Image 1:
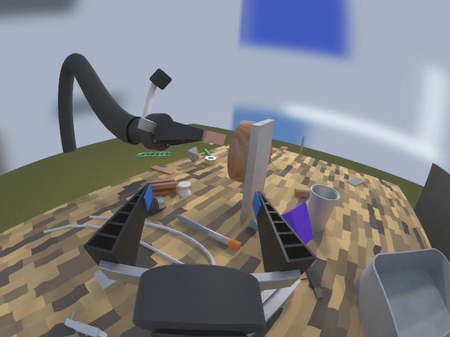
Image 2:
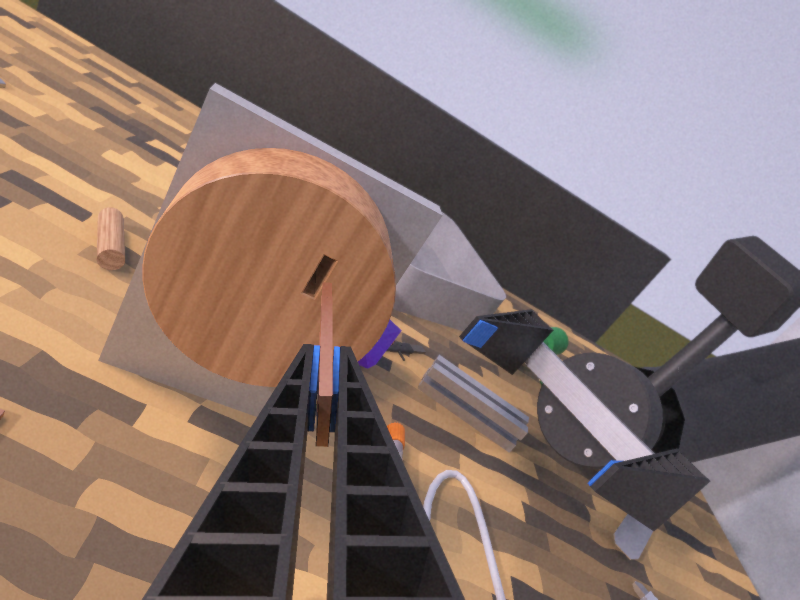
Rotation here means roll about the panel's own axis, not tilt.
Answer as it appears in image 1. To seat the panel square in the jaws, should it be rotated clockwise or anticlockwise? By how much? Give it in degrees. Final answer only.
0 degrees
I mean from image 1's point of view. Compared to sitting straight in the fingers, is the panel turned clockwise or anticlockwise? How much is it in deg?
0 degrees
